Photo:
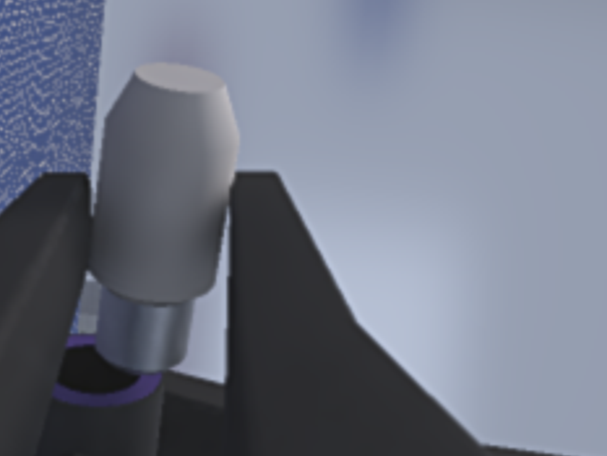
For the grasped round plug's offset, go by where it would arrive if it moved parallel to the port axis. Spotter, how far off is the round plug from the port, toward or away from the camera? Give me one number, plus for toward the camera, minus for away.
+1.2 mm
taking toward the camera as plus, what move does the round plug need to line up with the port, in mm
-1.2 mm
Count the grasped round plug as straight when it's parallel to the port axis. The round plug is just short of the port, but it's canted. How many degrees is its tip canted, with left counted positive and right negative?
+2°
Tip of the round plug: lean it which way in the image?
Right
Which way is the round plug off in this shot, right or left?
It's off to the right.
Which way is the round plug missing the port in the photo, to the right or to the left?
It's missing it to the right.
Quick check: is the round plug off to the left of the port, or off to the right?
It's off to the right.
